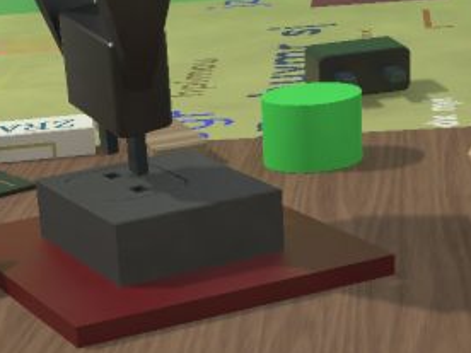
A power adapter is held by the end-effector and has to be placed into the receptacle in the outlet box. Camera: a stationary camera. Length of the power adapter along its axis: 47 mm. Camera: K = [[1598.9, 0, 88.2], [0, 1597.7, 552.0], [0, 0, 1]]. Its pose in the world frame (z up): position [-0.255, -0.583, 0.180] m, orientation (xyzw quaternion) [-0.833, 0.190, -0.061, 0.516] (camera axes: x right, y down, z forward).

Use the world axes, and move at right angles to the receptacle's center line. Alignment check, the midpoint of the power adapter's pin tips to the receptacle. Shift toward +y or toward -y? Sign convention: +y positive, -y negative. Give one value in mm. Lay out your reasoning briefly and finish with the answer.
Move to the right ≈ 0.0 mm, along [0.92, -0.38, 0.00]
Move further from the camera ≈ -0.1 mm, along [0.38, 0.92, 0.00]
y: 0.0 × -0.38 + -0.1 × 0.92 = -0.1 mm
Answer: -0.1
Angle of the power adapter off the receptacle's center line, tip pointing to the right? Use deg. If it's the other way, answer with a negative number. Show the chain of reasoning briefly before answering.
Tip at (124, 161)
30 mm back along its center line: (115, 72)
If it were straight, that would be at (116, 68)
The difference has a component of 0.9 px to the left
At about 3.13 px/mm, that's 0.9 / 3.13 = 0.3 mm
Its top leans asin(0.3 / 30) = 1° that way, so its tip points to the right
Answer: 1
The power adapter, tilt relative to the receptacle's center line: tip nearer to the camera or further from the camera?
Further
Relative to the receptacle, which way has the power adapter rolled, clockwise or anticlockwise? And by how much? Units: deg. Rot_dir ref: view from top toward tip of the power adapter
2° anticlockwise
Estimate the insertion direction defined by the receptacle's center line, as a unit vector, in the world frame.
[0.00, 0.00, -1.00]
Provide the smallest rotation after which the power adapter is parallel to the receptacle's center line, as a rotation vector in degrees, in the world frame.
[-8, 4, 0]
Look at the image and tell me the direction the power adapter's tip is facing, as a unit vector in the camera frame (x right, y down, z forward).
[0.10, 0.80, 0.59]
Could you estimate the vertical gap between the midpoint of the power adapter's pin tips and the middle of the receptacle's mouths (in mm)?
6.7
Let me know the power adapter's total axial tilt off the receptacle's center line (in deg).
9
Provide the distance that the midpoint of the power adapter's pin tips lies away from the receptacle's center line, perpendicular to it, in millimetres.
0.1
